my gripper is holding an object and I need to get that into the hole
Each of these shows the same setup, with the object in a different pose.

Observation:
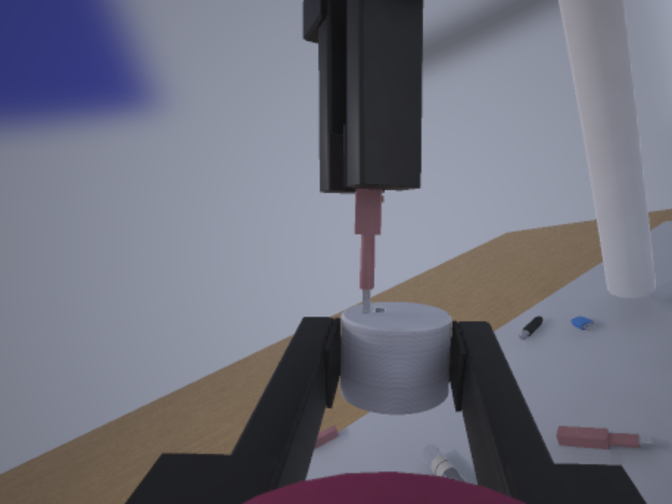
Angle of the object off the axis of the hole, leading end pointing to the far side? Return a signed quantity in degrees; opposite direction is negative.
-3
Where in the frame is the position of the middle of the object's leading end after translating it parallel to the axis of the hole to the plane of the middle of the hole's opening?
[366, 312]

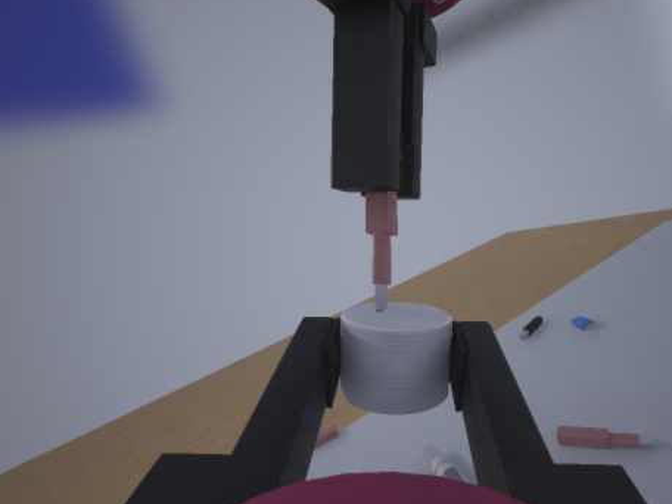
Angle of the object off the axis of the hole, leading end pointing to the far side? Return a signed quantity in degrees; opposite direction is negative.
-11
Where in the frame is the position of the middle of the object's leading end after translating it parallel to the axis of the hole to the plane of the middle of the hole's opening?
[381, 311]

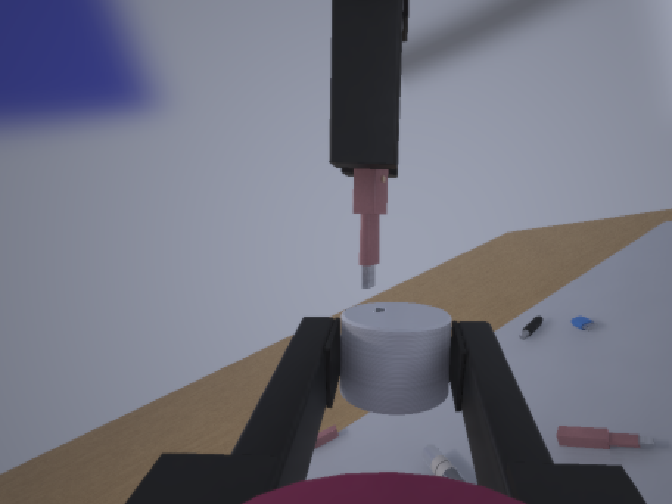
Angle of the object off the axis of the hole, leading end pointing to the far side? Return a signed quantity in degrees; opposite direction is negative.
0
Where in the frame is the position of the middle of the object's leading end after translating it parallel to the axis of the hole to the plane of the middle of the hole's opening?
[368, 307]

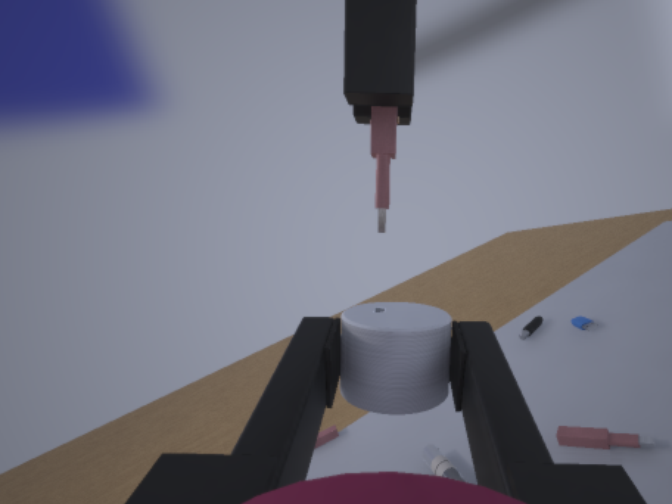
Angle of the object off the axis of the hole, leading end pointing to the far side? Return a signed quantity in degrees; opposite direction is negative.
0
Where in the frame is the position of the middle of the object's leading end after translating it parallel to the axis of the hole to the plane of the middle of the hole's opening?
[379, 309]
